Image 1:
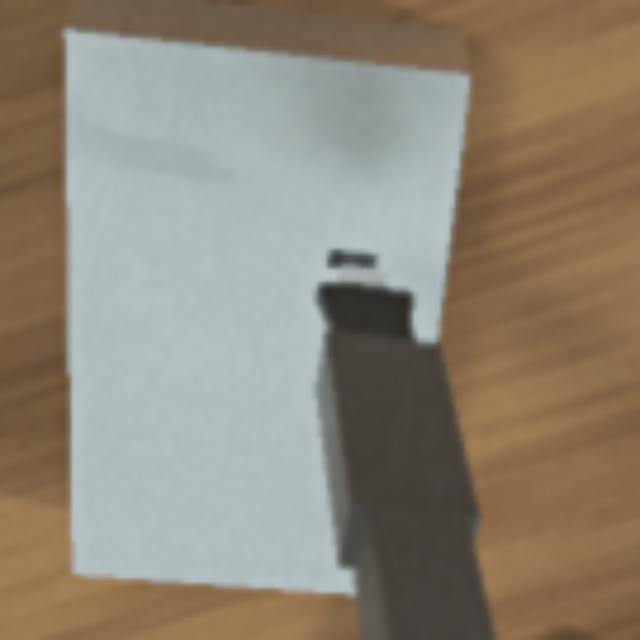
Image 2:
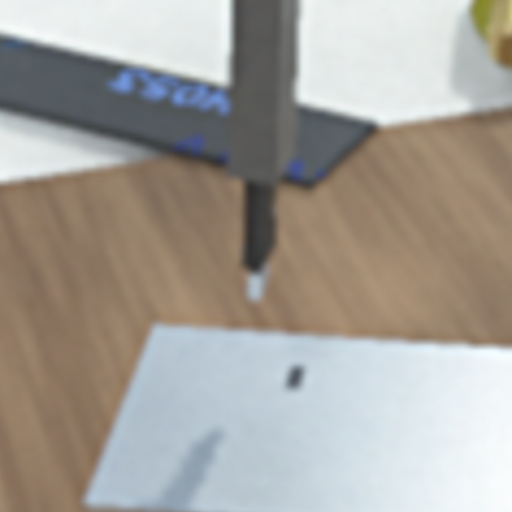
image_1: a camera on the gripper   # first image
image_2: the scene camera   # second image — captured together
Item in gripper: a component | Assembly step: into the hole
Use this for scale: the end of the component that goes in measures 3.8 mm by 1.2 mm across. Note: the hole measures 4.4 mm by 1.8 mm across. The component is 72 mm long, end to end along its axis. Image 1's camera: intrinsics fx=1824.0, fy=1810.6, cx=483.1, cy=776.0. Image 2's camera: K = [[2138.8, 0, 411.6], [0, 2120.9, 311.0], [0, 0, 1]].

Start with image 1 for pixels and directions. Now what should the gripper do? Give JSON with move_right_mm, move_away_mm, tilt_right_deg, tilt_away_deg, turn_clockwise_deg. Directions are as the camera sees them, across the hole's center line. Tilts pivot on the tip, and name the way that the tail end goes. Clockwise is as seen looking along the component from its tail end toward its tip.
{"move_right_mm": -0.6, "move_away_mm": 3.8, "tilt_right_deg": -4, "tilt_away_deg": -3, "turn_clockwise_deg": -4}
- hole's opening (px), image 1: [352, 260]
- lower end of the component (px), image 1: [360, 272]
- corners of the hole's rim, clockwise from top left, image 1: [328, 249], [378, 253], [376, 272], [327, 267]
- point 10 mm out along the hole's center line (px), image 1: [354, 311]
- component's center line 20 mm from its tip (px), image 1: [383, 399]
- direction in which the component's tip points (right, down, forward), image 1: [-0.13, -0.68, 0.72]
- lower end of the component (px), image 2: [258, 291]
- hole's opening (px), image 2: [295, 377]
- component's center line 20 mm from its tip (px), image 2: [262, 120]
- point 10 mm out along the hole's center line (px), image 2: [293, 300]
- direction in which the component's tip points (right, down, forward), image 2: [-0.06, 0.87, 0.48]
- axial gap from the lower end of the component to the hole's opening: 0.0107 m
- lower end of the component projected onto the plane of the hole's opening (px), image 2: [260, 374]
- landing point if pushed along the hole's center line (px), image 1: [358, 219]
